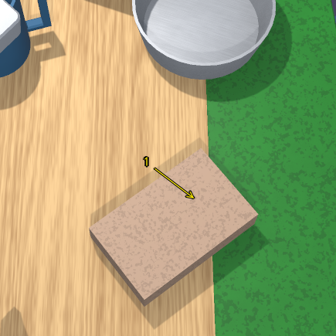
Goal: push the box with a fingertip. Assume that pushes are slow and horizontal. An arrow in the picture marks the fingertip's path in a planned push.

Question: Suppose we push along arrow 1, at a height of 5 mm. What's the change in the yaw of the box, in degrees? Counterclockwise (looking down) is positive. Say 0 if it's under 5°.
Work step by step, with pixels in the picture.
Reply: The push goes from (154, 168) to (193, 197).
In the picture, it goes mostly right.
The center of mass is at (173, 225). Projected to the push's height, it's at (172, 229).
The push's line passes above the center of mass.
Pushing right, above the center of mass, turns it clockwise.
Answer: -21
